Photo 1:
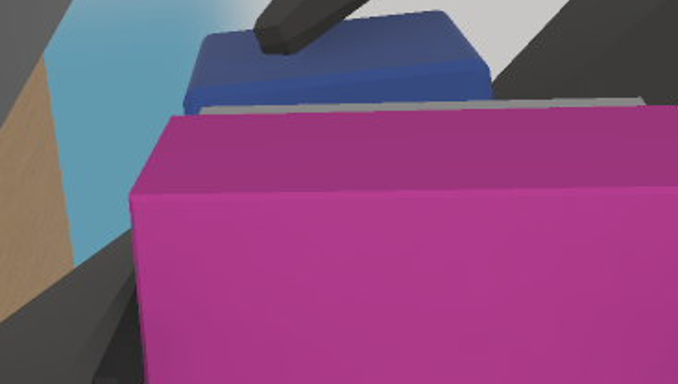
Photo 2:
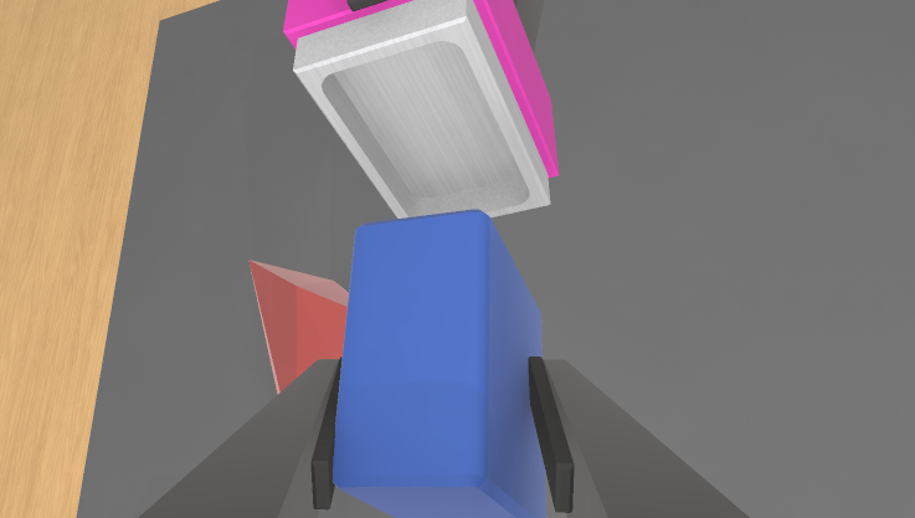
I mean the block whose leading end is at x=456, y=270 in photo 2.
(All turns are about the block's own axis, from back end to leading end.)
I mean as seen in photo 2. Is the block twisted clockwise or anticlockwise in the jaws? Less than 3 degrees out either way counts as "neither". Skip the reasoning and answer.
anticlockwise

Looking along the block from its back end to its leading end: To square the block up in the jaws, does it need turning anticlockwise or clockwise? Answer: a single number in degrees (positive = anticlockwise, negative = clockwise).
-17.6

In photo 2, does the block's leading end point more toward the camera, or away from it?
away

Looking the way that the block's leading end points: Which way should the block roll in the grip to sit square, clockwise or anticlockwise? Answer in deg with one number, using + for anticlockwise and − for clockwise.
-17.6

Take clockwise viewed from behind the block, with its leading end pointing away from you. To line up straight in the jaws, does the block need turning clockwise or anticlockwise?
clockwise
